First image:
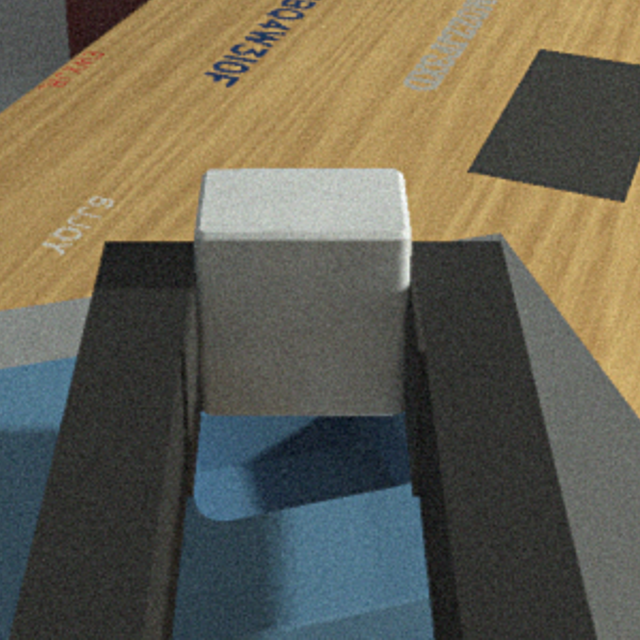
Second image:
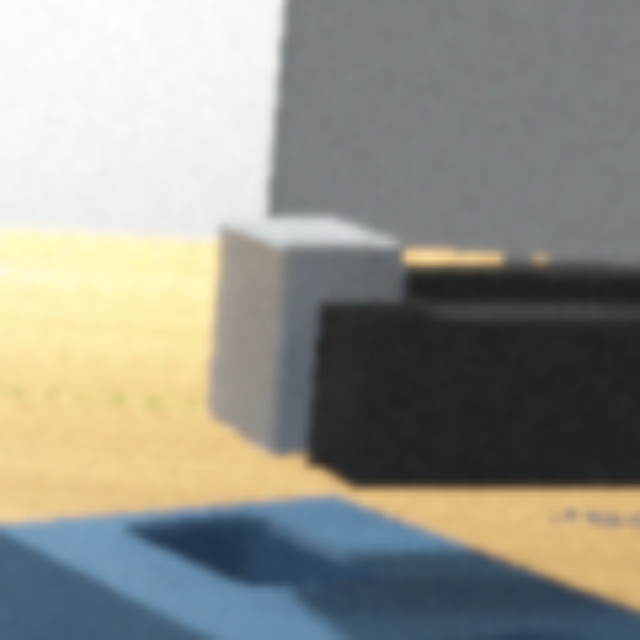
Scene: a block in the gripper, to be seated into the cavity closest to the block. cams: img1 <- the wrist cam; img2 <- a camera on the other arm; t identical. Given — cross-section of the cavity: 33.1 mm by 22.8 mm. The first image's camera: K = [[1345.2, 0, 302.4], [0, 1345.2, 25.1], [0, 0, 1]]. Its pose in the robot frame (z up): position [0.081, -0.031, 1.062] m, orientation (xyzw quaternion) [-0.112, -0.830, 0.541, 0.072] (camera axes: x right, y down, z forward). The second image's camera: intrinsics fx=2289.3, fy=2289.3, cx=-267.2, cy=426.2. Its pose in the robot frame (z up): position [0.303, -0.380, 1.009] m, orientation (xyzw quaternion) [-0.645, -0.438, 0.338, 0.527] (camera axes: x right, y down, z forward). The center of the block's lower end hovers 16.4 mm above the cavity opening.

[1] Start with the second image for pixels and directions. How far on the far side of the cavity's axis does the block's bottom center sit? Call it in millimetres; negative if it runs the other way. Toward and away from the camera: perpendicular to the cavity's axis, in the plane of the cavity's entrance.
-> 3.2
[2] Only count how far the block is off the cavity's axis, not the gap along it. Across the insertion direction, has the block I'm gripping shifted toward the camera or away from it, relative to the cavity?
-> It has shifted away from the camera.
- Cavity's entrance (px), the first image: (294, 443)
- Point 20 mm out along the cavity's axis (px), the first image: (294, 334)
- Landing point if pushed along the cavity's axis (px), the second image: (284, 546)
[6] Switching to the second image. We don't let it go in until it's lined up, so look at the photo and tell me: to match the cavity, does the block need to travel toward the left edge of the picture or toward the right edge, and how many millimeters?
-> Toward the left edge, 4.5 mm
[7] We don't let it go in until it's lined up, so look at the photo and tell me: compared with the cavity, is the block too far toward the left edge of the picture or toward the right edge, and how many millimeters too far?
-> Toward the right edge, 4.5 mm
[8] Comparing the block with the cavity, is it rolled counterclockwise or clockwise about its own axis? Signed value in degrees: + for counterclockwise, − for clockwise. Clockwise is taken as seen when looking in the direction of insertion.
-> -15
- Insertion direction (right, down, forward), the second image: [-0.03, 0.98, 0.22]
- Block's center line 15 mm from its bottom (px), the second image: (301, 332)
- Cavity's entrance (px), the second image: (252, 549)
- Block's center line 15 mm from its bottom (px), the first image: (302, 289)
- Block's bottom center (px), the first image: (303, 377)
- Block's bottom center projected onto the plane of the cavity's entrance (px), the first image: (303, 467)
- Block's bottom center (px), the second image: (293, 435)
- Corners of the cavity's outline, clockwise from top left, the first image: (173, 413), (375, 377), (424, 473), (202, 518)
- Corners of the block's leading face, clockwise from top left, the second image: (208, 416), (312, 415), (384, 456), (272, 457)
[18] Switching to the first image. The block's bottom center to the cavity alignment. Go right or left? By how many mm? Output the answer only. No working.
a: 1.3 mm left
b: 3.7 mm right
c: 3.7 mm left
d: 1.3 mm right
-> a
